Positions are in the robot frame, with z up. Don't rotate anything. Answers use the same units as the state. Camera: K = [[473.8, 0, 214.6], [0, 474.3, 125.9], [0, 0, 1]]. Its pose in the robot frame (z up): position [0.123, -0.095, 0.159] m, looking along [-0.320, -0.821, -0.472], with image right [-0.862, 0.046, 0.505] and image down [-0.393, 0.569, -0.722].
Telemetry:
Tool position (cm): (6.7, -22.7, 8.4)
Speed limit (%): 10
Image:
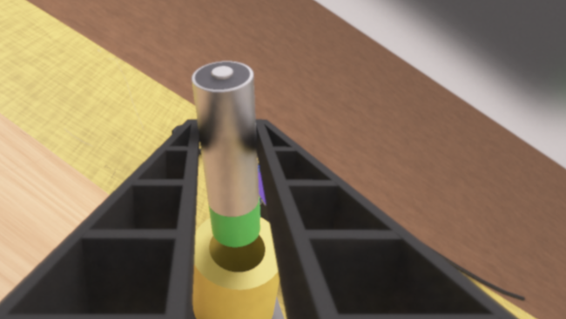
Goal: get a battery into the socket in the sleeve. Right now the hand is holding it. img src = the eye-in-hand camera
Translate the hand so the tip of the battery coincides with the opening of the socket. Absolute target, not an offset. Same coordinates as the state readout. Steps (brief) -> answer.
Now at (6.7, -22.7, 8.4)
Move by (-0.3, 0.4, -0.5)
x: 6.7 - 0.3 = 6.4
y: -22.7 + 0.4 = -22.3
z: 8.4 - 0.5 = 7.9
=> (6.4, -22.3, 7.9)
